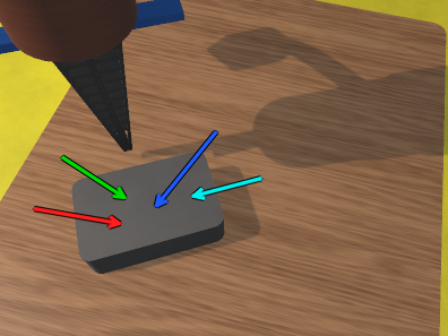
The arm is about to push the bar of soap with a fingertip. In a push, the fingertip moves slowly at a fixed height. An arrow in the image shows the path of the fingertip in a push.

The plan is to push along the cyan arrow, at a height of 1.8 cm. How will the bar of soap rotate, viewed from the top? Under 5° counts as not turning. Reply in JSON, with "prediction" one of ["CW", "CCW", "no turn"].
{"prediction": "no turn"}
